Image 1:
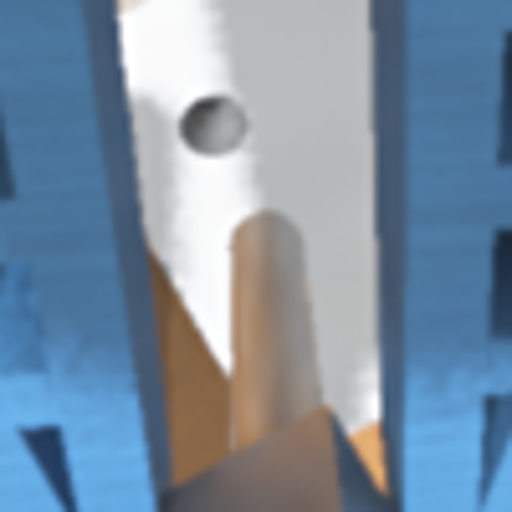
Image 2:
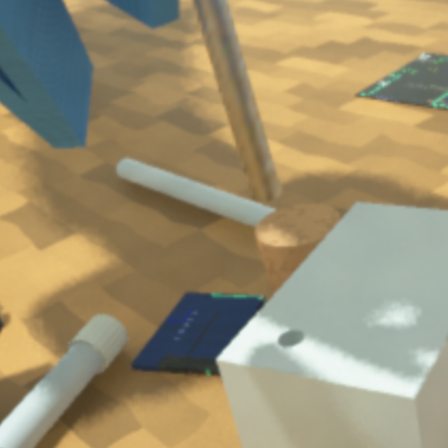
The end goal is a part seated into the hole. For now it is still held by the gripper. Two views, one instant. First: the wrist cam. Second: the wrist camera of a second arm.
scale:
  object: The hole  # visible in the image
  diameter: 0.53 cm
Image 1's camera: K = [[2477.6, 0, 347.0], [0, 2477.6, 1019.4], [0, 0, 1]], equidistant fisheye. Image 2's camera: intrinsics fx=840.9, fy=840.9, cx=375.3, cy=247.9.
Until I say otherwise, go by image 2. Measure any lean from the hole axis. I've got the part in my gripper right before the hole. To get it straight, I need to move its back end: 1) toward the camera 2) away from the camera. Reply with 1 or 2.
2

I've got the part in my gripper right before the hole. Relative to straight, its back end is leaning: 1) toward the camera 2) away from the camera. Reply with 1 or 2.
1

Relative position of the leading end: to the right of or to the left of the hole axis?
right

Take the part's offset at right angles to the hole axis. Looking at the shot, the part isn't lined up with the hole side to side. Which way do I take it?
Left

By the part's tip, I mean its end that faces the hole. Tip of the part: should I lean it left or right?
Left.

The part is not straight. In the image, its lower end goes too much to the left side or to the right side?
right

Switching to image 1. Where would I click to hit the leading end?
(265, 247)

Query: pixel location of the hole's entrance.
(213, 126)

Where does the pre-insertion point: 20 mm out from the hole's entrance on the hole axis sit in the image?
(233, 195)

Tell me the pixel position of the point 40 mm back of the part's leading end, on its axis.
(282, 474)

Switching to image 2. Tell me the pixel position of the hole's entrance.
(291, 338)

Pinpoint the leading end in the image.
(267, 194)

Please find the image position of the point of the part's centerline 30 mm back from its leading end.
(216, 22)

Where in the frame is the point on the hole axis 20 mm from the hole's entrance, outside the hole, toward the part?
(270, 247)

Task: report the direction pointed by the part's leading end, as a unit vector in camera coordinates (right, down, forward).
[0.18, 0.82, 0.54]

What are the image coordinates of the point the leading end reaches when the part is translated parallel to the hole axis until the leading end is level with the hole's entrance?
(299, 336)

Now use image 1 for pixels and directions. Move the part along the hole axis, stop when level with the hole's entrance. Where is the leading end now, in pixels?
(230, 134)
